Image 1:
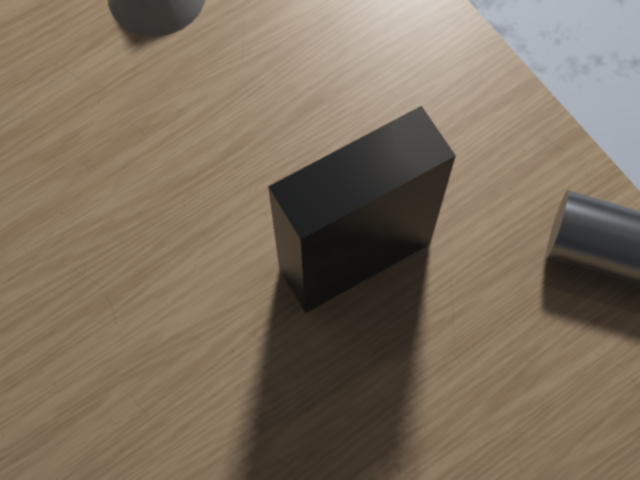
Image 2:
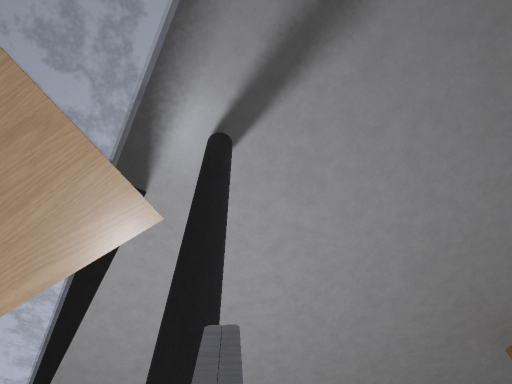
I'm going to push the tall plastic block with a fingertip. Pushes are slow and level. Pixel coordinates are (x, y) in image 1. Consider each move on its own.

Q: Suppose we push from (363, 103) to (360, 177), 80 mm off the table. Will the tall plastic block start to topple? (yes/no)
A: yes

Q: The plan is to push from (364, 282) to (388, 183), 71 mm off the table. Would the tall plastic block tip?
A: Yes.

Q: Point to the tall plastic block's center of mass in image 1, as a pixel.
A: (358, 218)

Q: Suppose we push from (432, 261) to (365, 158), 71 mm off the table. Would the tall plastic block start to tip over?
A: Yes.

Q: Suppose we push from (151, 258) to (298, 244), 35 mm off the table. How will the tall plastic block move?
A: It slides along with almost no turn.
